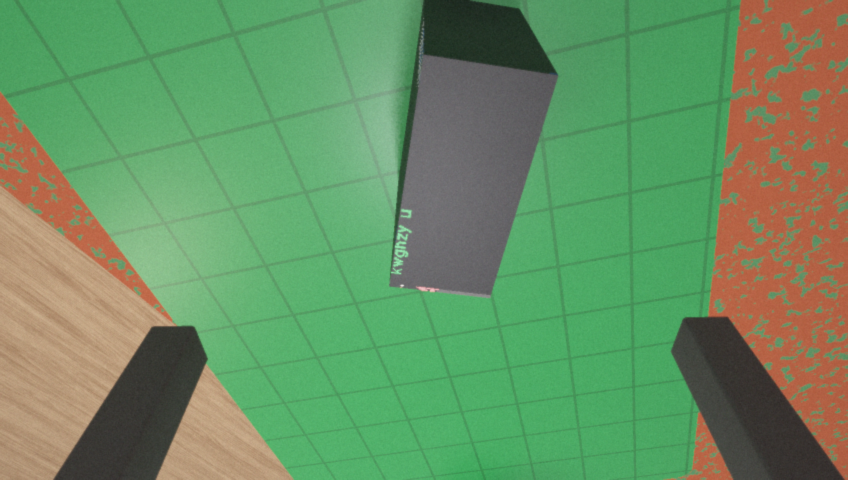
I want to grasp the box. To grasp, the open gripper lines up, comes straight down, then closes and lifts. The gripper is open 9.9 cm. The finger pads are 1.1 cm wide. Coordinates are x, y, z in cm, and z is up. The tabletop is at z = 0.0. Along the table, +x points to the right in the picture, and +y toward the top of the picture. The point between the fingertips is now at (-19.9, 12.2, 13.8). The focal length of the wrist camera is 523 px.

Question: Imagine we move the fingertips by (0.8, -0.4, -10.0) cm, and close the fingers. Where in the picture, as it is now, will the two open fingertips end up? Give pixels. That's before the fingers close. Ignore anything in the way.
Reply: (319, 144) and (591, 138)

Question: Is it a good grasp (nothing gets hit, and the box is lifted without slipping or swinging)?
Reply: Yes

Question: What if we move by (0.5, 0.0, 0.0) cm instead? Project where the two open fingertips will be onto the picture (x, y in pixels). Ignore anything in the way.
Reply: (227, 342) and (702, 335)

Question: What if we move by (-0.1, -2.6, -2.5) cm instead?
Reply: (253, 339) and (612, 333)

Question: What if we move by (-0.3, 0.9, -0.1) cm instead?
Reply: (175, 308) and (670, 299)

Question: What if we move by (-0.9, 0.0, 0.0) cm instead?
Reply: (157, 343) and (631, 335)
